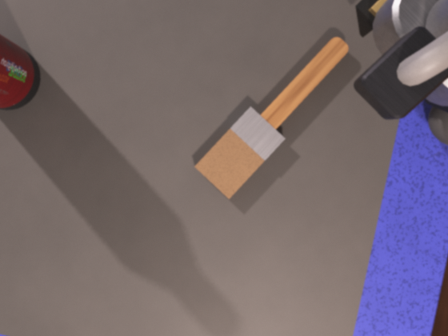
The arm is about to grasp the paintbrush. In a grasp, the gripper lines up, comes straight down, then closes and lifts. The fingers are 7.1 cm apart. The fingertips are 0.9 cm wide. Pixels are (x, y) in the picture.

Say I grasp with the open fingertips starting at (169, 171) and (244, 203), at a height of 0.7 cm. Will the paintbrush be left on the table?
Yes.
